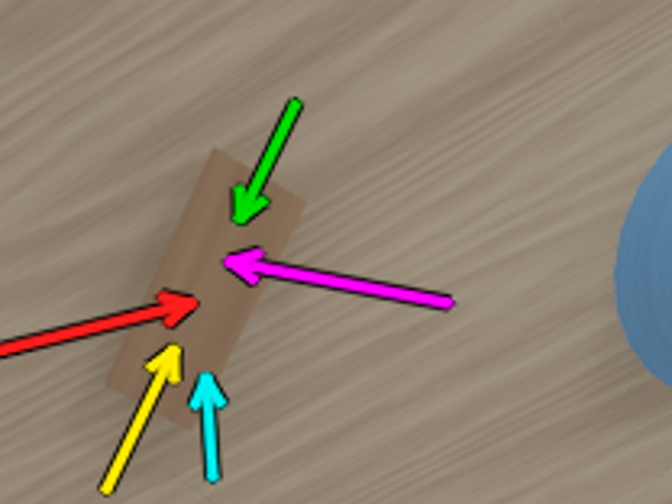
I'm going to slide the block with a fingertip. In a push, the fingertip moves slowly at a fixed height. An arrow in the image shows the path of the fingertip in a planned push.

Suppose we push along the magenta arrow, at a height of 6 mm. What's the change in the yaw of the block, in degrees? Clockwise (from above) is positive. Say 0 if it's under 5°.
-31
